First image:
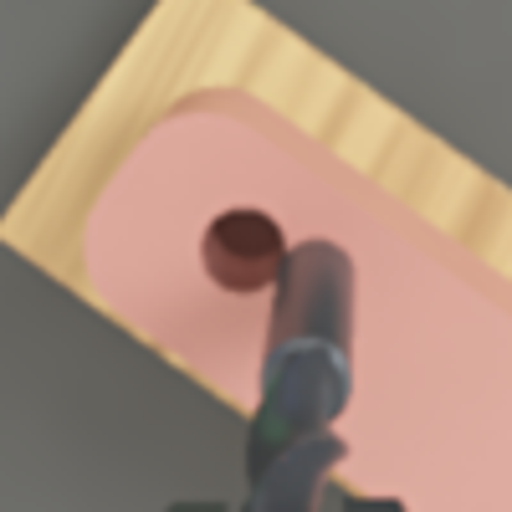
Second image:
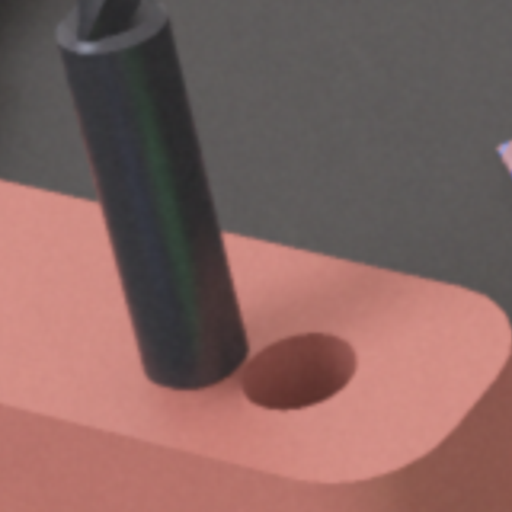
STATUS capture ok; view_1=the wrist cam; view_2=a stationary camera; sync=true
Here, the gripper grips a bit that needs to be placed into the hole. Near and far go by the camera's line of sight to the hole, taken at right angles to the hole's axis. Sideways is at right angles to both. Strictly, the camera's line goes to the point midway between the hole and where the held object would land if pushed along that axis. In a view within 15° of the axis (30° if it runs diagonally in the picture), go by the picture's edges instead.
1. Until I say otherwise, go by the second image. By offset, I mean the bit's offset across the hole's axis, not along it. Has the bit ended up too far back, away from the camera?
Yes
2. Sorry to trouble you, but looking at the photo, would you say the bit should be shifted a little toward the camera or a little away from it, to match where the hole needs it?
toward
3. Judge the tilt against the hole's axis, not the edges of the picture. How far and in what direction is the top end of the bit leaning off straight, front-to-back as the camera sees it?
5° away from the camera
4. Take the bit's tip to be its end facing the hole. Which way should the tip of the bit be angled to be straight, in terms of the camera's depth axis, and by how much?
Away from the camera, 5°
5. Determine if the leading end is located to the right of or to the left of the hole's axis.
left
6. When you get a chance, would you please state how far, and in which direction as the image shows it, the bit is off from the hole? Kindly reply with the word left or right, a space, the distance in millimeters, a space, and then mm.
left 8.8 mm
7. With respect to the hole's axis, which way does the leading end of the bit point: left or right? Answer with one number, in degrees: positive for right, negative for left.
-2
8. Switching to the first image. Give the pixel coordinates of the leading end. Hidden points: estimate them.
[316, 274]
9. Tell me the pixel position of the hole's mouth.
[243, 250]
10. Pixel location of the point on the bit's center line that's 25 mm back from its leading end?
[309, 341]
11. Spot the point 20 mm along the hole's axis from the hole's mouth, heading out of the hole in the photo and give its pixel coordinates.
[234, 285]
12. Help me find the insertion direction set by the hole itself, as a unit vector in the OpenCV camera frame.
[-0.01, 0.03, 1.00]
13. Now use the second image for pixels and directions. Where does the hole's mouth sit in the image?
[299, 371]
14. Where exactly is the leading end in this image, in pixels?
[198, 365]
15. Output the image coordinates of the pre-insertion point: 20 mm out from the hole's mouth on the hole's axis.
[253, 208]
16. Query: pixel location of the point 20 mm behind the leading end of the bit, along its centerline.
[154, 191]
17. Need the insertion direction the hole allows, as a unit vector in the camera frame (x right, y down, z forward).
[0.07, 0.81, 0.58]
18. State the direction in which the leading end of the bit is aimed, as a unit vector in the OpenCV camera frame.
[0.07, 0.86, 0.51]
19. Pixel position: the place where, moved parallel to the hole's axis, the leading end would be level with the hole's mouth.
[200, 371]
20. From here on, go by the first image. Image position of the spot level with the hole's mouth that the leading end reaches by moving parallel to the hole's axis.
[316, 273]
